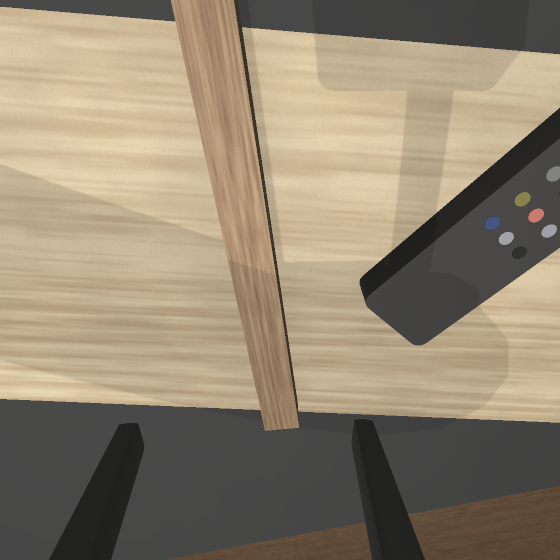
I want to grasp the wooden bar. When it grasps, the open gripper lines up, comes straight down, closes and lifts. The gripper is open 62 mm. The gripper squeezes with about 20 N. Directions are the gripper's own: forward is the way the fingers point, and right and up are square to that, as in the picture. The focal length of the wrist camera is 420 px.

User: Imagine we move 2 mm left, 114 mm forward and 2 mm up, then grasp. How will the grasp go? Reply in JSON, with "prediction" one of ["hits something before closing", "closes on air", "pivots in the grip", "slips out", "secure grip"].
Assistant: {"prediction": "secure grip"}
